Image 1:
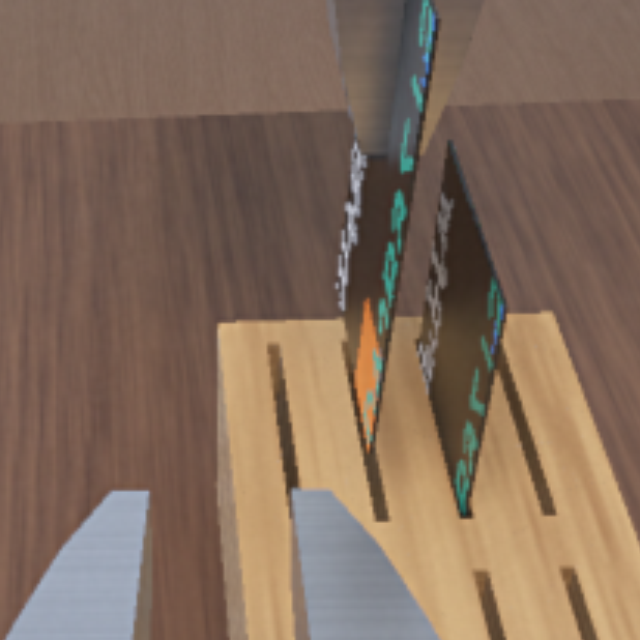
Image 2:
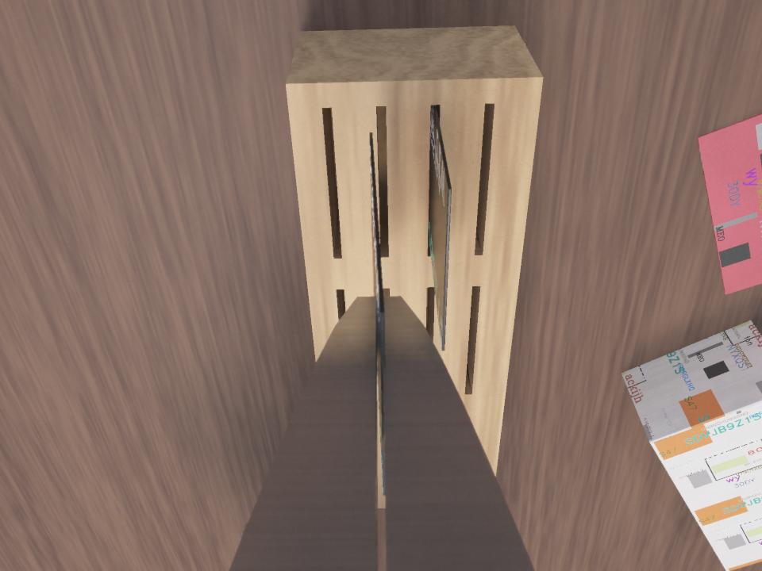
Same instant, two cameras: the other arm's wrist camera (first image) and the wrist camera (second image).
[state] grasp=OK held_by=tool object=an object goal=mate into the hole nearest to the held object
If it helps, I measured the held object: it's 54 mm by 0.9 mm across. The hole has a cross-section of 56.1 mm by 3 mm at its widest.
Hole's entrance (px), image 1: [363, 424]
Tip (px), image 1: [353, 364]
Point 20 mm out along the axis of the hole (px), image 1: [371, 351]
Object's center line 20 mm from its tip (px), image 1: [364, 282]
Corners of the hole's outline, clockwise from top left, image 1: [340, 340], [353, 340], [390, 521], [375, 521]
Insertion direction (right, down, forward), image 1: [-0.01, 0.71, 0.70]
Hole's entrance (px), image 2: [383, 187]
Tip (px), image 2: [372, 214]
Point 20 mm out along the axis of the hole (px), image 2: [383, 218]
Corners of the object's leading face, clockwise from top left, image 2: [369, 136], [372, 136], [375, 281], [372, 281]
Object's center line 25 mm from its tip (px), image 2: [375, 257]
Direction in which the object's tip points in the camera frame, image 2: [-0.03, -0.58, 0.81]
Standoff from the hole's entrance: 16.9 mm
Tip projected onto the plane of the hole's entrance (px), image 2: [372, 187]
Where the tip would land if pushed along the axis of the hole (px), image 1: [347, 425]
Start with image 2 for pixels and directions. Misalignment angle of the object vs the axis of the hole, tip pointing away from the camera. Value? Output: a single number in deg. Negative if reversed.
+1
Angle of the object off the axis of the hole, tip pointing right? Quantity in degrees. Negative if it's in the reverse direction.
-2
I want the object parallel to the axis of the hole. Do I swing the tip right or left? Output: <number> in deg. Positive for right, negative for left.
+2
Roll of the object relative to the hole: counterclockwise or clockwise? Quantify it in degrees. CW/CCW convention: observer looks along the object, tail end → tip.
1 deg clockwise
